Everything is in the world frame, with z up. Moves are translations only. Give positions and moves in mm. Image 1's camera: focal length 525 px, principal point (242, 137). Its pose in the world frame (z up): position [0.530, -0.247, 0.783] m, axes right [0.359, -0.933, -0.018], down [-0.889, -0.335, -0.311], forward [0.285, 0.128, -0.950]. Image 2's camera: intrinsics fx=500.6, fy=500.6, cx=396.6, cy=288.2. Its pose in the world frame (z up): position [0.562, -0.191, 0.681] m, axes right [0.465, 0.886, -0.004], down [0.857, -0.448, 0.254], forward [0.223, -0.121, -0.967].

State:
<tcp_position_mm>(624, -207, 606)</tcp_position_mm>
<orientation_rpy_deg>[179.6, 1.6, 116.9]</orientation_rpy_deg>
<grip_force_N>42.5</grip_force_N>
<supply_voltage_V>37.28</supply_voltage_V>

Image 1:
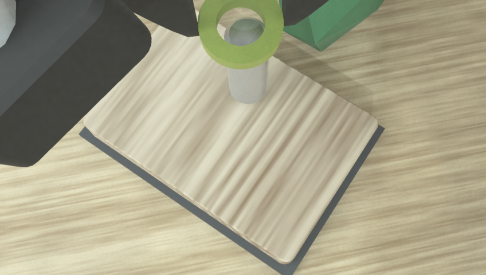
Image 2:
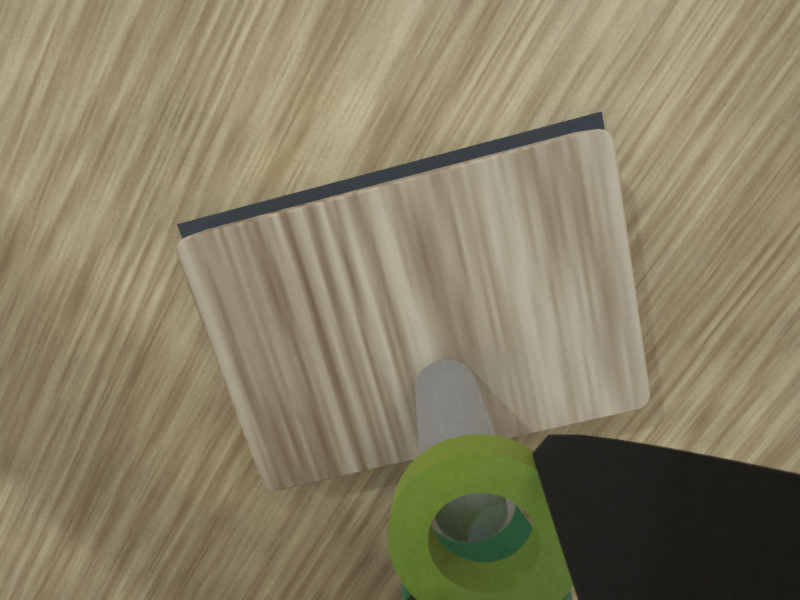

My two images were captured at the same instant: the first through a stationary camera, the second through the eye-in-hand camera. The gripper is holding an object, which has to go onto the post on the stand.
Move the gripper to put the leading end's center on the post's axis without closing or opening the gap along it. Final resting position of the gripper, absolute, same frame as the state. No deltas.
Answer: (625, -209, 606)
